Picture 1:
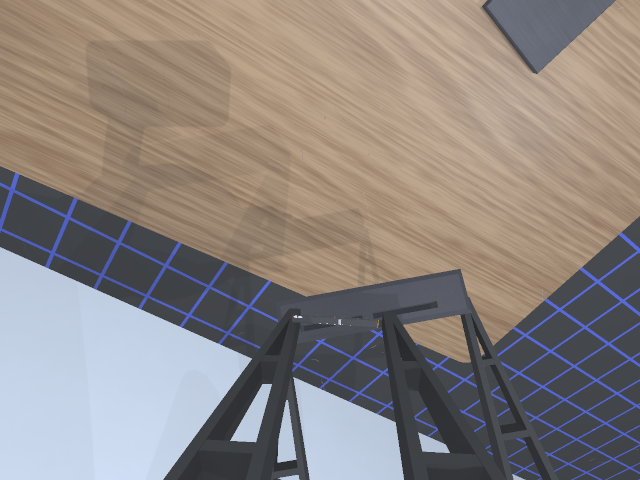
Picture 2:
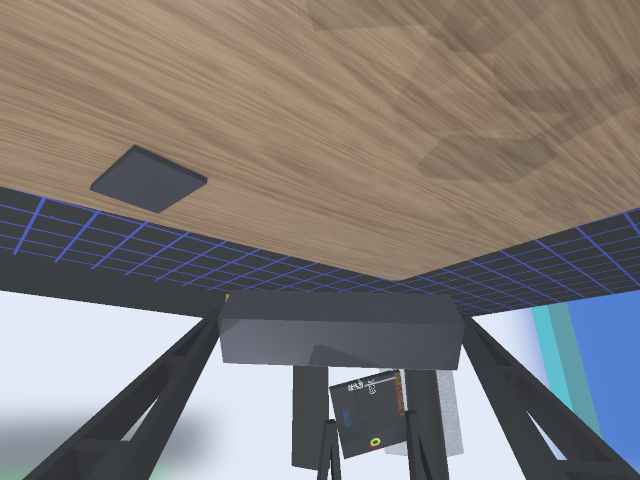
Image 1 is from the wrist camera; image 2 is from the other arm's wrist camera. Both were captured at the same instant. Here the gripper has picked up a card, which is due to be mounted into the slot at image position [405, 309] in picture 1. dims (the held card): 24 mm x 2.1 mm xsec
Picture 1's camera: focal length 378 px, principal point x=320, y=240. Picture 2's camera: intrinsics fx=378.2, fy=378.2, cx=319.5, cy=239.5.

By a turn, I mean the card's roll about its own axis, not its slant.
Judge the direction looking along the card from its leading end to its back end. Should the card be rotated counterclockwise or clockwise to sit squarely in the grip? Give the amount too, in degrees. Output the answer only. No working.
Clockwise, 2°

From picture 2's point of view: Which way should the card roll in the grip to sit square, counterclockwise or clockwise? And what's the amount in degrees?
Clockwise, 2°
